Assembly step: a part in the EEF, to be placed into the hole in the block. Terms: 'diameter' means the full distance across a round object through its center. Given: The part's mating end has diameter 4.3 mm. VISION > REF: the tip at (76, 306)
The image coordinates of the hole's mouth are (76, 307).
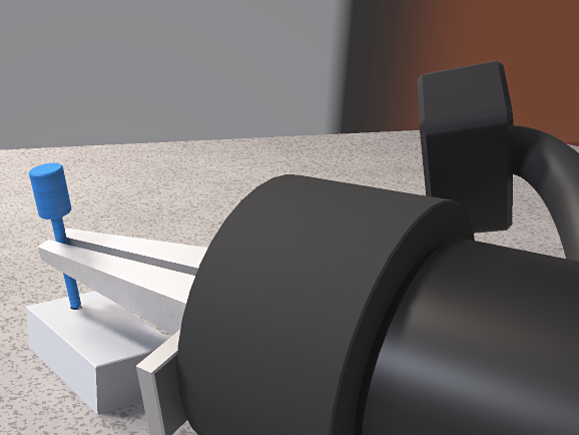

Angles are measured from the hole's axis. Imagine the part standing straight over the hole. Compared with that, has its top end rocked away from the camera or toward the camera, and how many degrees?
Toward the camera, 7 degrees.
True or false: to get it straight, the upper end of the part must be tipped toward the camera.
False
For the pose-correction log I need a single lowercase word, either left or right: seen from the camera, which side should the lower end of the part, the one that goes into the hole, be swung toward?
left
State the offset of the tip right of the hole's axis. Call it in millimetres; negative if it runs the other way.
0.0
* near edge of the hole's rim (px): (76, 309)
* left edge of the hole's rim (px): (70, 307)
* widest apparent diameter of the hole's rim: 12 px
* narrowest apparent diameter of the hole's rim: 5 px
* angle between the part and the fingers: 91°
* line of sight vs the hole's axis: 67°
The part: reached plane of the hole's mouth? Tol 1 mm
yes
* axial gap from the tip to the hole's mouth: 0.4 mm
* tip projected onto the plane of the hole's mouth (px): (76, 307)
